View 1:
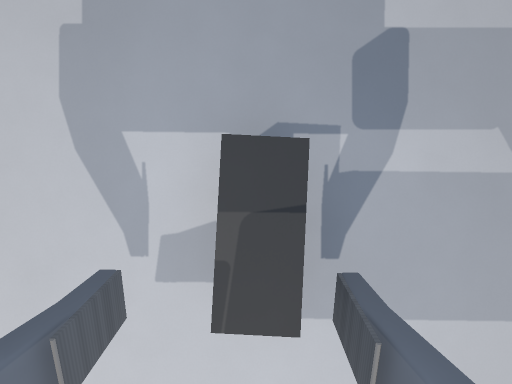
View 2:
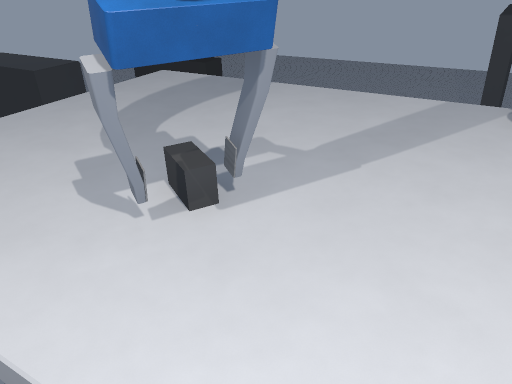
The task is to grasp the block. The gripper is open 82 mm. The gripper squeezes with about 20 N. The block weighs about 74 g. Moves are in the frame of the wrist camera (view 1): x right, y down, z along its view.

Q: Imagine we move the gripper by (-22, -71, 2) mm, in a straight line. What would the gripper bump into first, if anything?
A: The block

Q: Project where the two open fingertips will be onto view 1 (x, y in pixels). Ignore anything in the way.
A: (71, 112) and (277, 115)
